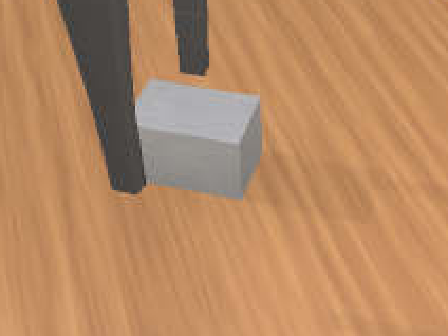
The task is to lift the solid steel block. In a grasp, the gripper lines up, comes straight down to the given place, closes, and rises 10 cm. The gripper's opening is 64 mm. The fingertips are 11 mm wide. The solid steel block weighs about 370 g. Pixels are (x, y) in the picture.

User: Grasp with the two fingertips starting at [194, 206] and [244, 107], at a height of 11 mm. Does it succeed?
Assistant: Yes.
